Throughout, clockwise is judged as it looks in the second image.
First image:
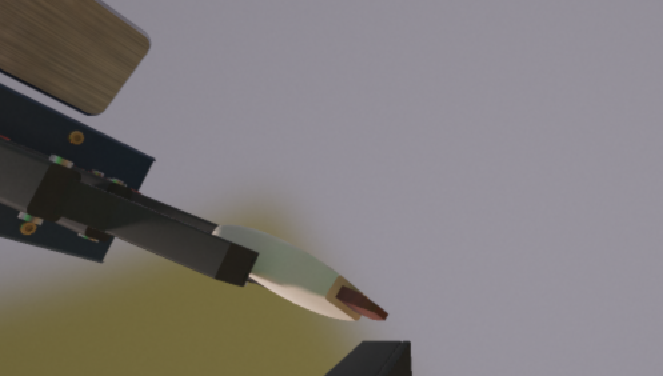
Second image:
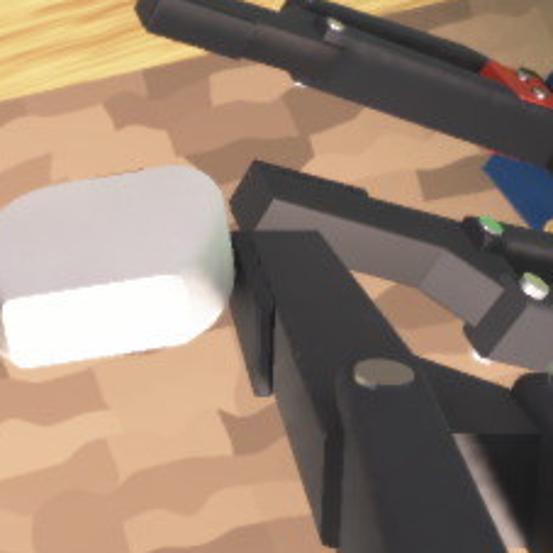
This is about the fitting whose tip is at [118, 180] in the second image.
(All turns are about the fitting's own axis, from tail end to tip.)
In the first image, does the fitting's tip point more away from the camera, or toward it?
toward
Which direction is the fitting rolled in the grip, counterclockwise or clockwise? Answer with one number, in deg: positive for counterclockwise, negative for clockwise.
+11
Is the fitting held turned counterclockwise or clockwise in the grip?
counterclockwise
